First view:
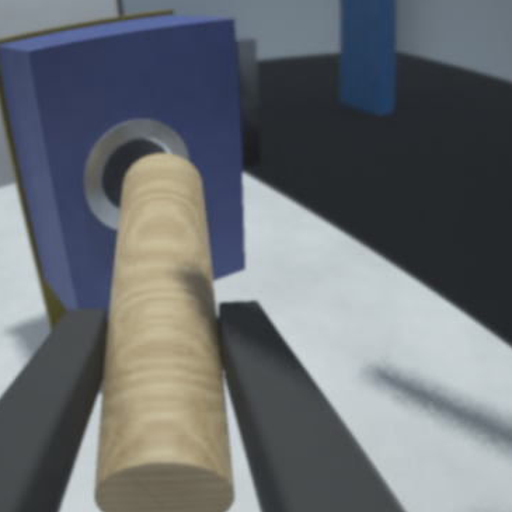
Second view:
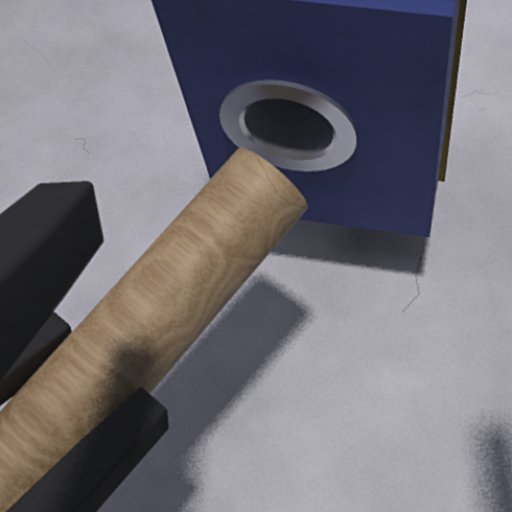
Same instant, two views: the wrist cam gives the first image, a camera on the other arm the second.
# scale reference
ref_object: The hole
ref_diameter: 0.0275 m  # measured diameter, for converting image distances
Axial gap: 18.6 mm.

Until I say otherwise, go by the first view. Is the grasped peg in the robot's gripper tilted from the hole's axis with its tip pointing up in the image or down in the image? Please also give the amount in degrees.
up, 25°
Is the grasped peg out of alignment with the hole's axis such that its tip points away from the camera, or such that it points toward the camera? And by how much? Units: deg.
away, 17°
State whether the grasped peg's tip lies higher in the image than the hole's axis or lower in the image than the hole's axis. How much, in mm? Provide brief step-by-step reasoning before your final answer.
Tip at (162, 188), hole at (139, 177)
Gap along the axis ≈ 18.6 mm
Pushed straight in, it lands at (138, 174)
Its miss has a component of 1.8 px up in the image
Scale that way ≈ 2.8 px/mm
Offset = 1.8 / 2.8 = 0.6 mm
Final answer: higher, 0.6 mm
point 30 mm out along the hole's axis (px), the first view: (180, 202)
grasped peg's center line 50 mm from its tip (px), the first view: (163, 284)
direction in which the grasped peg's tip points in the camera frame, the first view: [-0.02, -0.70, 0.72]
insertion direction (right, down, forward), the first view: [-0.48, -0.48, 0.73]
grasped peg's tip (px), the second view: (272, 179)
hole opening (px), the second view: (287, 130)
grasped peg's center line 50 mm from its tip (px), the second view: (153, 315)
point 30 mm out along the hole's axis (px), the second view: (264, 215)
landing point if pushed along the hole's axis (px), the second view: (286, 128)
